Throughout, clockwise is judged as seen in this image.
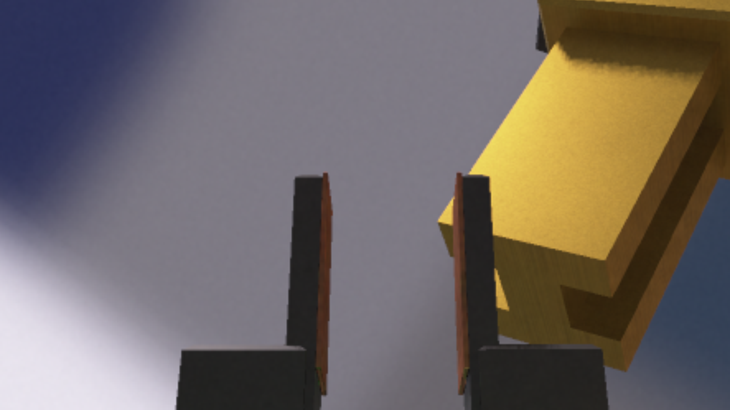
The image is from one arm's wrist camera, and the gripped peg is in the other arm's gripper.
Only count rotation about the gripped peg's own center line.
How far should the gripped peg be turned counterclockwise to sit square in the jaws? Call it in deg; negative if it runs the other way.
-16

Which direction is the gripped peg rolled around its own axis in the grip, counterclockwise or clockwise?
counterclockwise
